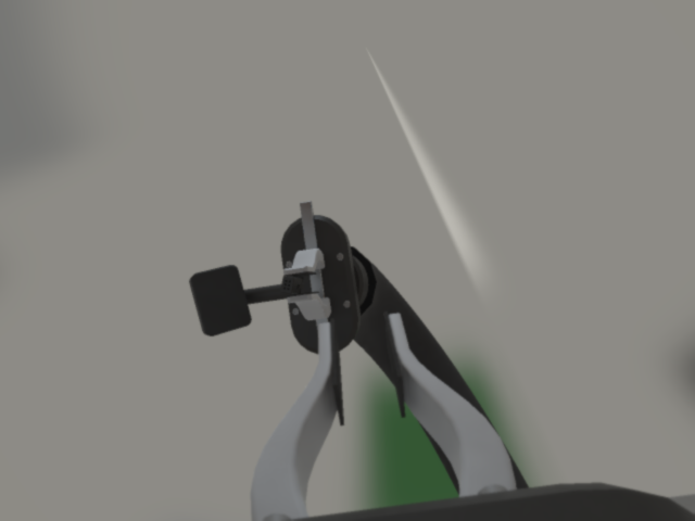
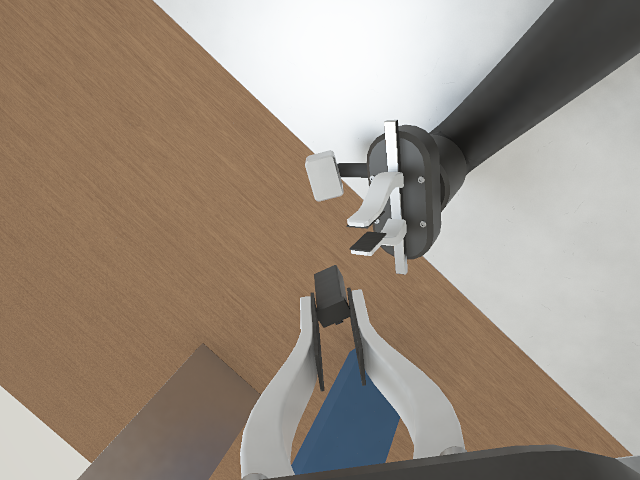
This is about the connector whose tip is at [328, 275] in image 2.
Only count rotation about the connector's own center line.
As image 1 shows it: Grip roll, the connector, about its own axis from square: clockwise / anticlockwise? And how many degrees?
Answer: 19° clockwise
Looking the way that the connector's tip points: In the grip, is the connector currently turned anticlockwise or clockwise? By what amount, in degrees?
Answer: 19° anticlockwise
